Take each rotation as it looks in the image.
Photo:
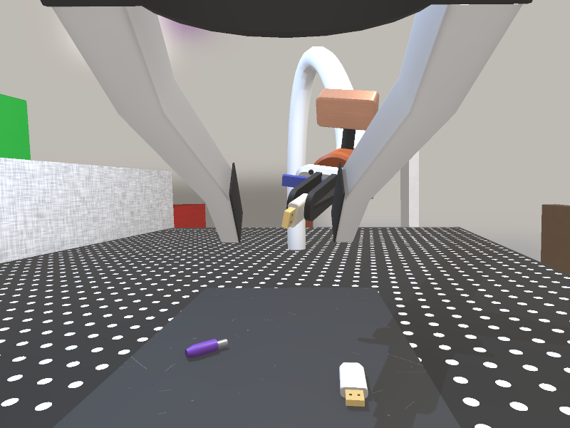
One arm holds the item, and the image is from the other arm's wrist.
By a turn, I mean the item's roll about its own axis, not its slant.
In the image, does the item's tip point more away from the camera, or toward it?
Toward
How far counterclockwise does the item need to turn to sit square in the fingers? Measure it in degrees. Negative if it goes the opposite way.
7
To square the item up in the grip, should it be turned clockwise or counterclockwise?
Counterclockwise
